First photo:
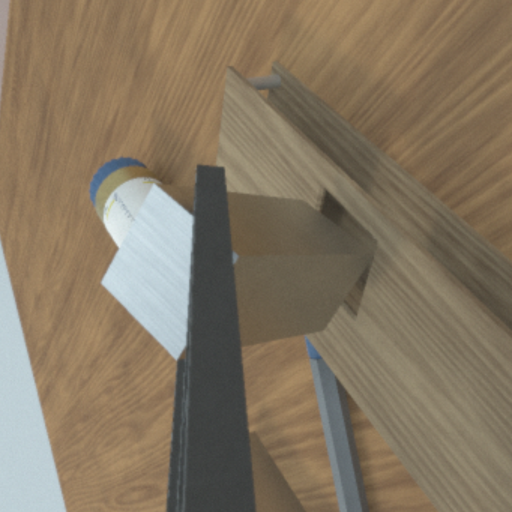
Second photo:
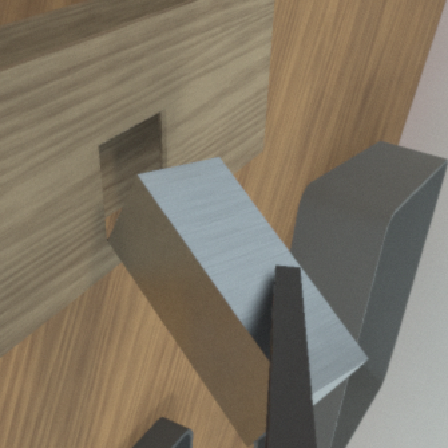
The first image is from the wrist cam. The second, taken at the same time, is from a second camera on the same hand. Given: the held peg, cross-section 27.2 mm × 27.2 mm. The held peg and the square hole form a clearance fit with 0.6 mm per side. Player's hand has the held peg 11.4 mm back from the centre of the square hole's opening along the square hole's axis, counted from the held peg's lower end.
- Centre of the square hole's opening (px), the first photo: (337, 252)
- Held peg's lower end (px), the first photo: (313, 264)
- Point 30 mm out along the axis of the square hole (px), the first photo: (249, 272)
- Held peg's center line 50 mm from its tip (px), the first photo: (214, 268)
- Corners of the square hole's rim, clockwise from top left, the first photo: (321, 187), (375, 242), (354, 317), (305, 260)
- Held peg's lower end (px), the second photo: (163, 198)
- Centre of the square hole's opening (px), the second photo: (137, 177)
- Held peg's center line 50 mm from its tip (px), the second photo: (266, 345)
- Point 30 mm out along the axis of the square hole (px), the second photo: (230, 207)
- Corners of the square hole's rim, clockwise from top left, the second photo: (100, 147), (164, 112), (166, 201), (109, 243)
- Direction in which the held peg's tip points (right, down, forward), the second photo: [-0.58, -0.80, 0.18]
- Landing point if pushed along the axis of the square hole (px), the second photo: (128, 187)
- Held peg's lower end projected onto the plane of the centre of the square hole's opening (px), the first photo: (346, 257)

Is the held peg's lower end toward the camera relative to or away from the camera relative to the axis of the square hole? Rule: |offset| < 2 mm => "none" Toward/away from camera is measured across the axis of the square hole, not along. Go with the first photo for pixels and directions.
Toward

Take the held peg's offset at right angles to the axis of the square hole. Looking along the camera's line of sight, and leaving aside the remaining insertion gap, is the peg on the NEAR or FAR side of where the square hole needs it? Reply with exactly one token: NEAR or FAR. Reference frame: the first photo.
NEAR

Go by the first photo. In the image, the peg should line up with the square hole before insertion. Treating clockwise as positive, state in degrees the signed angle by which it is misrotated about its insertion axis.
+2°

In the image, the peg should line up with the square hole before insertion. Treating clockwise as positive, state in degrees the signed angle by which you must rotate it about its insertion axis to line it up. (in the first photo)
-2°

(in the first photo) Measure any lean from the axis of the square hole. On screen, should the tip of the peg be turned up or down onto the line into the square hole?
up

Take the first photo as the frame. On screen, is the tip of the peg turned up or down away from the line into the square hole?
down

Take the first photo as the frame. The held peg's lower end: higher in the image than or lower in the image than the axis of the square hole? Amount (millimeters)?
Lower, 2.0 mm

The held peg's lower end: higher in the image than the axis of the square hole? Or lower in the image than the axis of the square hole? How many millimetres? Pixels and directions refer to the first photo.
Lower, 2.0 mm

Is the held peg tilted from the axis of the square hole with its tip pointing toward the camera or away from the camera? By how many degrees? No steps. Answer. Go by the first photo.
Away, 33°

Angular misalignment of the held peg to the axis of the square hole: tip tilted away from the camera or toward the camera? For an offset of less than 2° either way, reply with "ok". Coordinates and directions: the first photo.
Away

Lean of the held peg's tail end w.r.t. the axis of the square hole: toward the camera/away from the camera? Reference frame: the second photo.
Toward

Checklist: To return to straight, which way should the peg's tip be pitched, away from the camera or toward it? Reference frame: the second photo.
The tip should be pitched 2° toward the camera.

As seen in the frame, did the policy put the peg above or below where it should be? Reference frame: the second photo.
Below

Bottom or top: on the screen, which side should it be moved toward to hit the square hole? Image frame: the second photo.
top
